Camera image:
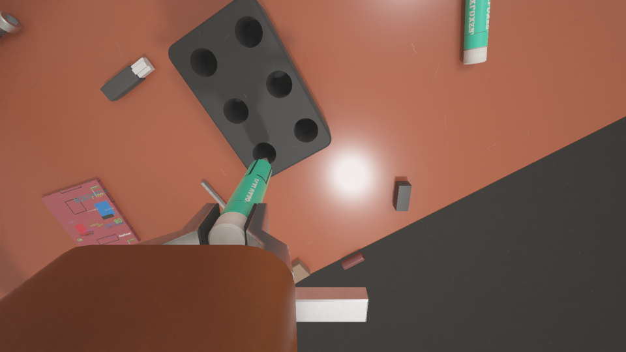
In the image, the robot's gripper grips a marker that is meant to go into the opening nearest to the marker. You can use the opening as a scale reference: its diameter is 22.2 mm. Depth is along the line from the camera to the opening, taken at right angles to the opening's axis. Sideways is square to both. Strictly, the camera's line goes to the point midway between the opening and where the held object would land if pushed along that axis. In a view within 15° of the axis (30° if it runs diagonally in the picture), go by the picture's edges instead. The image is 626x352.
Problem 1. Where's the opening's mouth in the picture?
(264,154)
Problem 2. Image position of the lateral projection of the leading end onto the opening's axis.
(262,156)
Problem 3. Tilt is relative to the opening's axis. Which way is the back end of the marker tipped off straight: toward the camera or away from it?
The back end is tipped toward the camera.
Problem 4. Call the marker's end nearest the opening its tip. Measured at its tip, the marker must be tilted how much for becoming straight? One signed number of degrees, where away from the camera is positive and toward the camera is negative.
-2°
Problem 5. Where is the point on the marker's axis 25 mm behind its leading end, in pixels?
(262,167)
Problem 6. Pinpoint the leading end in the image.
(266,158)
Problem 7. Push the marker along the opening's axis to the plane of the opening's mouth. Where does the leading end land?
(267,155)
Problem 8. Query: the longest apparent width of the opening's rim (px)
24
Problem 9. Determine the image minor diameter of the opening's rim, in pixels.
22
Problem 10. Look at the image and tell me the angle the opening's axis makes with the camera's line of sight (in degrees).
20
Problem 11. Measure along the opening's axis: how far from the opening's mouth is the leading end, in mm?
Hard to tell at this size: roughly 0 to 26 mm. A closer look would settle it.
